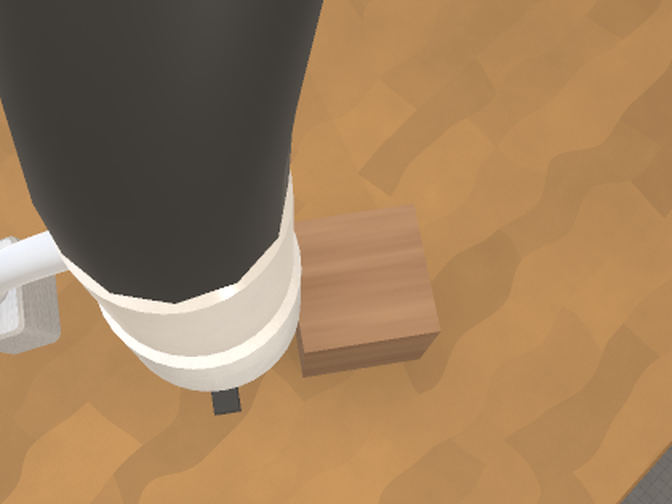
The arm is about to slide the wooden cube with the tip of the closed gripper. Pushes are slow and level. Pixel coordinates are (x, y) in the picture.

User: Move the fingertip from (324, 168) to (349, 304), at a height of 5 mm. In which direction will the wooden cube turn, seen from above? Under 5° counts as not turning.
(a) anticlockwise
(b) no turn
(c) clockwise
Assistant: b

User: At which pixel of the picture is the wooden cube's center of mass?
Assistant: (355, 295)

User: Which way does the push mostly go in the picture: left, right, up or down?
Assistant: down
